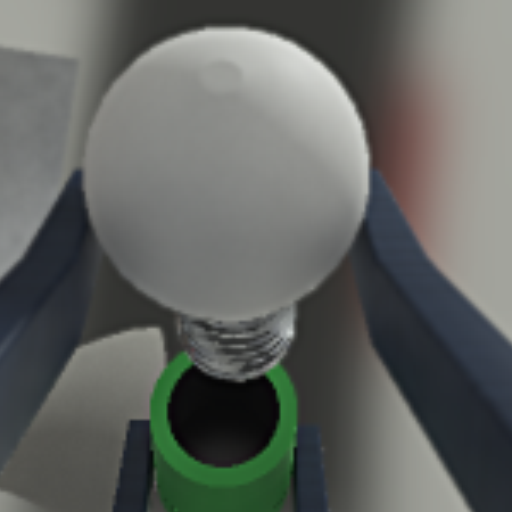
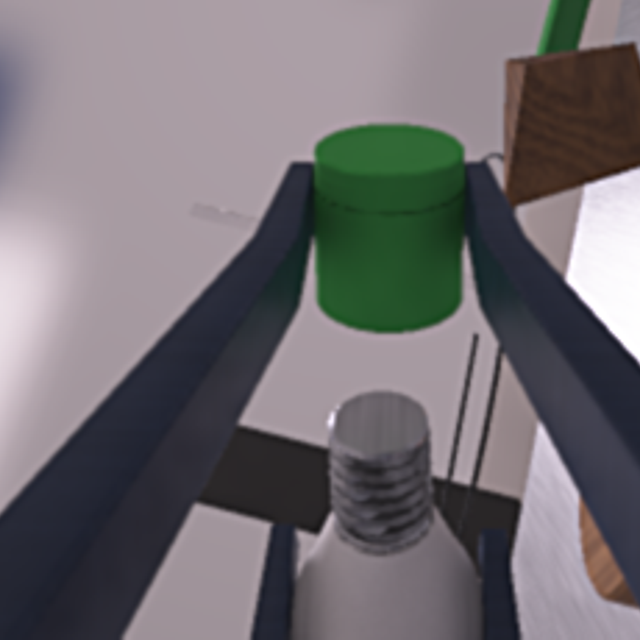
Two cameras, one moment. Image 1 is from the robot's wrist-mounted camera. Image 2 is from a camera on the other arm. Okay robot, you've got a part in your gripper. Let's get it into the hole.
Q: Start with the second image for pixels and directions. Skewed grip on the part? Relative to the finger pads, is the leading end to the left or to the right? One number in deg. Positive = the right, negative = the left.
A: -2
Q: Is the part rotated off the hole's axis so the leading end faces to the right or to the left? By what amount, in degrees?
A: 2° left
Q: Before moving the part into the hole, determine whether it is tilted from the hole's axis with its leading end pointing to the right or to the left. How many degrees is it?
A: 2° left
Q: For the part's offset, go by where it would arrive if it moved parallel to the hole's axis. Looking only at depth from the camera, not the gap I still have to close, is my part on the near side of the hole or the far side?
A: It's on the far side.
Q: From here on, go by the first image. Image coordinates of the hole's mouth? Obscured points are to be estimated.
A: (223, 409)
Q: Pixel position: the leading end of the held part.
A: (236, 326)
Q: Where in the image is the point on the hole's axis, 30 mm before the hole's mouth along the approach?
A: (223, 312)
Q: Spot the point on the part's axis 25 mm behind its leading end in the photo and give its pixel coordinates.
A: (230, 228)
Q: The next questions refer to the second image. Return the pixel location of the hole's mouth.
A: (389, 292)
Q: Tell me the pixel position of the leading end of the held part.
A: (378, 420)
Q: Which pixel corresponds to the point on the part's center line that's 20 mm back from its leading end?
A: (383, 530)
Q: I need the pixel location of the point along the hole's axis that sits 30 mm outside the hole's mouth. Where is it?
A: (389, 465)
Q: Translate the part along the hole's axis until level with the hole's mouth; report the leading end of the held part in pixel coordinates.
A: (378, 287)
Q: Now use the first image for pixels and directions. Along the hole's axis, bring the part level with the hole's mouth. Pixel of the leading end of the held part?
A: (234, 399)
